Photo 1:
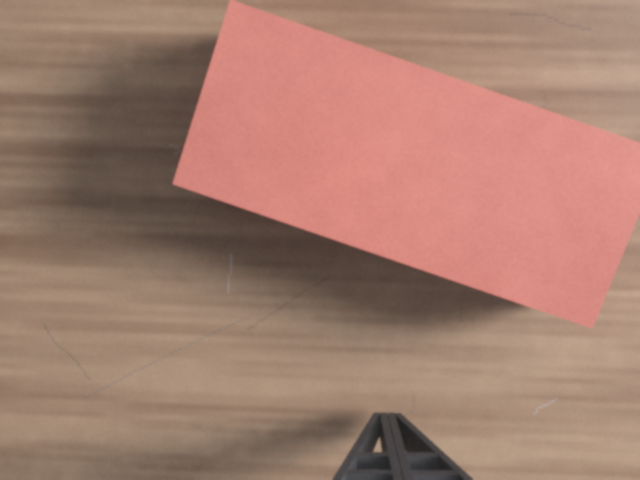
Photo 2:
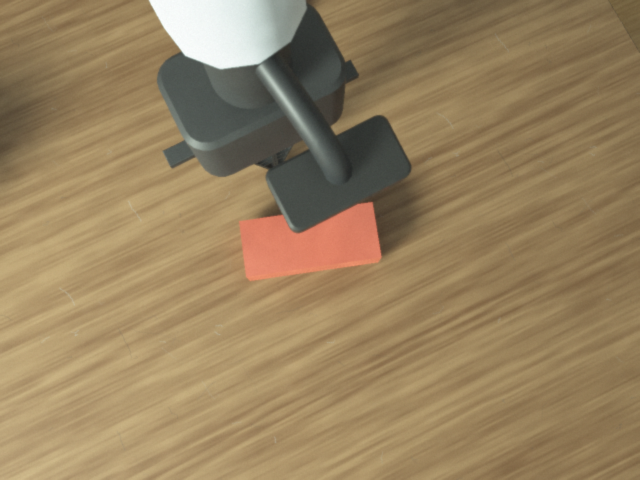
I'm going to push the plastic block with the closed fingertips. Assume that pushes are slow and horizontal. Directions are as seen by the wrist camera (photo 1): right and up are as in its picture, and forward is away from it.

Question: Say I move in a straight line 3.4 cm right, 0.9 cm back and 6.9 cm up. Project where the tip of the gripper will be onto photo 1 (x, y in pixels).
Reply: (525, 160)

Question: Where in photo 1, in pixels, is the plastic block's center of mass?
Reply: (408, 168)

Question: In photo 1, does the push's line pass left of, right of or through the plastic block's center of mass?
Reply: Right of it

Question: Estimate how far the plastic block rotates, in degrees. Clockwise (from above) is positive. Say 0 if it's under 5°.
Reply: -37

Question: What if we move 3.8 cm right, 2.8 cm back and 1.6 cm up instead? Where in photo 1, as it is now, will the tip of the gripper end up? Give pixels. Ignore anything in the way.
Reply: (572, 391)

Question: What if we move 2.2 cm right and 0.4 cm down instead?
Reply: (470, 439)

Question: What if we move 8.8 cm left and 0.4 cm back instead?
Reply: (49, 428)
